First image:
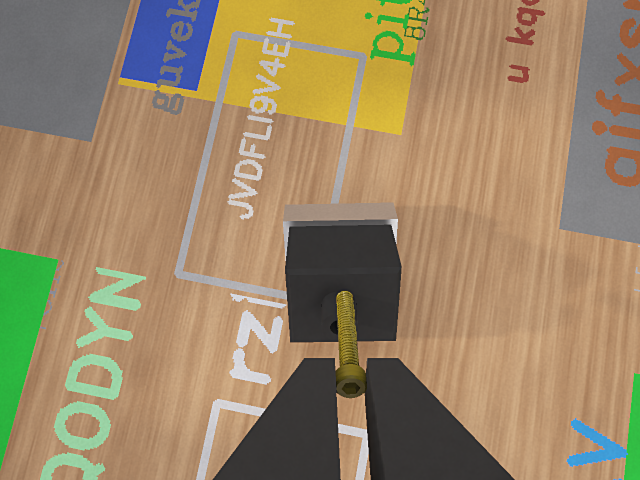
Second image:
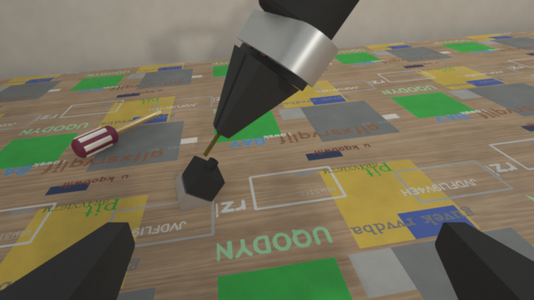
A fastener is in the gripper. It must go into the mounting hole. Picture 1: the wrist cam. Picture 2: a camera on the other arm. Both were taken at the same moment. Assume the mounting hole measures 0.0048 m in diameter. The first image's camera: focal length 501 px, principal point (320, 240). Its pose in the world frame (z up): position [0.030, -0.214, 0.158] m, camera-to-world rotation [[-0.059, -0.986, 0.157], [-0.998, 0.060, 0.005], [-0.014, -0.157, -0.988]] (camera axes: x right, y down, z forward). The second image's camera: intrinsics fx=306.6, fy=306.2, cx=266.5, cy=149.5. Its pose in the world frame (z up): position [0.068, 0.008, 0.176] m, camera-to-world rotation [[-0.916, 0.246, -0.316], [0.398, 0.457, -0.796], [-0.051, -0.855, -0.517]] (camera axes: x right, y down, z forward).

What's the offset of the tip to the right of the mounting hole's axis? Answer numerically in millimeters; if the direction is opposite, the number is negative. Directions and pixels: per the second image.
-9
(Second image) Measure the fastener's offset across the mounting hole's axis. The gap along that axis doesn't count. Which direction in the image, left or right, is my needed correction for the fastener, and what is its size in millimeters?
Right, 9 mm
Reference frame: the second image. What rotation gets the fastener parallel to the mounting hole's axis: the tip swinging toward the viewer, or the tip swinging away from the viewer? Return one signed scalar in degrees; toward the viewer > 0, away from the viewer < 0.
0
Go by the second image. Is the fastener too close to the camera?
Yes.
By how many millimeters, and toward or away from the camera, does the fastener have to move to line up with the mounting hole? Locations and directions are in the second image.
3 mm away from the camera.
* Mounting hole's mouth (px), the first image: (339, 327)
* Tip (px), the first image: (344, 297)
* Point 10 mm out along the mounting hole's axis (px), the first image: (341, 356)
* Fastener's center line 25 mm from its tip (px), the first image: (350, 377)
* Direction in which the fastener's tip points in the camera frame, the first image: [0.00, -0.52, 0.85]
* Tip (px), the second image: (204, 155)
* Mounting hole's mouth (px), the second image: (214, 160)
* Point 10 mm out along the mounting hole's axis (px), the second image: (220, 151)
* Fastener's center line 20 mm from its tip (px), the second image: (217, 136)
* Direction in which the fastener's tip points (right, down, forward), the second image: [-0.57, 0.80, 0.21]
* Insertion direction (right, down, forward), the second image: [-0.57, 0.80, 0.21]
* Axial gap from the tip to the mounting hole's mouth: 0 mm
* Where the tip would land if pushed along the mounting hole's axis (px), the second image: (204, 155)
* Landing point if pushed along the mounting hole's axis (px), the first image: (344, 296)
